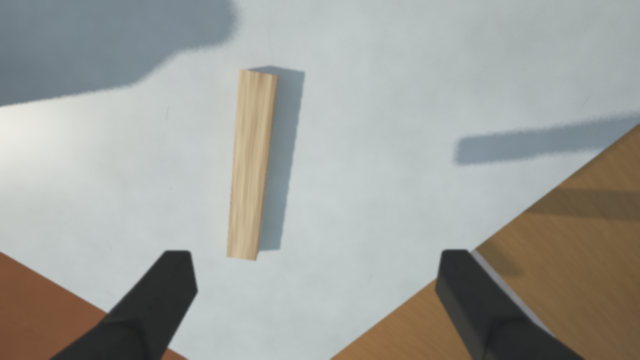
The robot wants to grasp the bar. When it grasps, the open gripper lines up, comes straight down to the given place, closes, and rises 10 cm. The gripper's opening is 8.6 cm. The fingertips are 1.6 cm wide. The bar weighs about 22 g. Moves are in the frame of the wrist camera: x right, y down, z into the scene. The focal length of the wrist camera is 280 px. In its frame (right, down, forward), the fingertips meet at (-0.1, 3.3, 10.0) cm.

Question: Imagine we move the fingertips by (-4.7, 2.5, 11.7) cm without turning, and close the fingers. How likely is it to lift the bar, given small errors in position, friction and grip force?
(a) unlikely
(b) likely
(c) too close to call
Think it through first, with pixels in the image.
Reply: Open fingertips: (202, 255) and (313, 254)
Their height above the table: 0.5 cm
Way in: clear.
The fingers overlap it by 0.7 cm from their tips.
Width at the pads: 2.2 cm
Once gripped, the pads press on it head-on.
Weight: about 22 g
Center of mass: (250, 173), 6.4 cm horizontally from the middle of where it's gripped
The pads can hold that.
Answer: b

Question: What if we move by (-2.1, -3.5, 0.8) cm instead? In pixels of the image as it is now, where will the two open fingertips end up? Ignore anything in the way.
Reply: (150, 174) and (374, 174)

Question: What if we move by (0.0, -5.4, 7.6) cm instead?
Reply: (249, 145) and (386, 145)
